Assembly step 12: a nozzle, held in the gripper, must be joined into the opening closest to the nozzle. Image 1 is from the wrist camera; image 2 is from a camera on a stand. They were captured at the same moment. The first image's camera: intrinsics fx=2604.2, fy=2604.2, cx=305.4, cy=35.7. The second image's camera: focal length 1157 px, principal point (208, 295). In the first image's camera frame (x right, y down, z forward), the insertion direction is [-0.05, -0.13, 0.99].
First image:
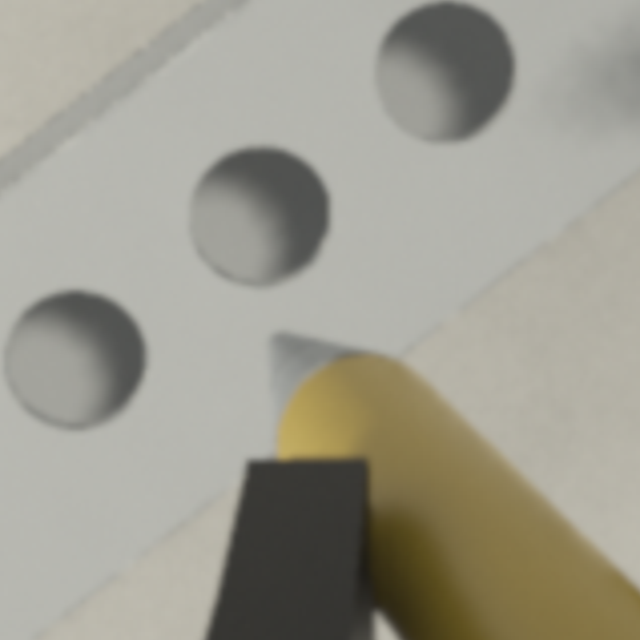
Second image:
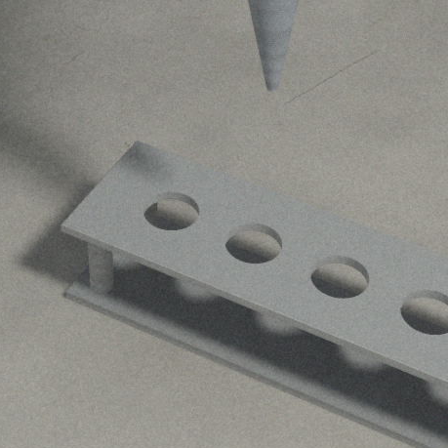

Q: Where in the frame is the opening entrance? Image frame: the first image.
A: (260, 216)
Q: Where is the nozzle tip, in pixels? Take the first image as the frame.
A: (281, 346)
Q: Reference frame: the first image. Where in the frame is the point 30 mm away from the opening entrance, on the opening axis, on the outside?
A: (276, 306)
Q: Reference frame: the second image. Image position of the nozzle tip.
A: (272, 88)
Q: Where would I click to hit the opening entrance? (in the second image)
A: (253, 243)
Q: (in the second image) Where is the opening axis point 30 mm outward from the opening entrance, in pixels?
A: (264, 122)
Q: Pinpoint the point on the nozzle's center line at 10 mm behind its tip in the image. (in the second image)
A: (272, 35)
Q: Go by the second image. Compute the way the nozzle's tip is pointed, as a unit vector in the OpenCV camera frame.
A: [0.03, 0.79, 0.61]
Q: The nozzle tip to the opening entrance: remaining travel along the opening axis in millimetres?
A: 37.2 mm
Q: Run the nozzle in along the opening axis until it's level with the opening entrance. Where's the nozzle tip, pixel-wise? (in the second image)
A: (257, 241)
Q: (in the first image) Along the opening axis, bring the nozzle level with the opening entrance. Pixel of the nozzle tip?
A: (261, 228)
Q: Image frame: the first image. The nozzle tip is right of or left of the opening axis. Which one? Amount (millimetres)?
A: 0.0 mm
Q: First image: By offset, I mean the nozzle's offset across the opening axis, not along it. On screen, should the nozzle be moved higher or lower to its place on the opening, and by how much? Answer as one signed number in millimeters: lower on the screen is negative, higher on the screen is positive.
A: +0.9 mm
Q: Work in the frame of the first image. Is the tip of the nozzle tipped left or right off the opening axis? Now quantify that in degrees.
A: 10° left
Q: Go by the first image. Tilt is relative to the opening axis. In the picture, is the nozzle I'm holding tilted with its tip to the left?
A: Yes
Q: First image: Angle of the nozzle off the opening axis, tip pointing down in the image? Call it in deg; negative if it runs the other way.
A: -1
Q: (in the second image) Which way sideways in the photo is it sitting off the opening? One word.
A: right
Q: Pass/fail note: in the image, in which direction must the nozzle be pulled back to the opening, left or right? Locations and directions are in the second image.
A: Left
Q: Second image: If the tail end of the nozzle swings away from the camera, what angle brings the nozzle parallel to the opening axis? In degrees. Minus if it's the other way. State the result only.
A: -9
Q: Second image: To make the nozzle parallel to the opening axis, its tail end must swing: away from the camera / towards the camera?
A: towards
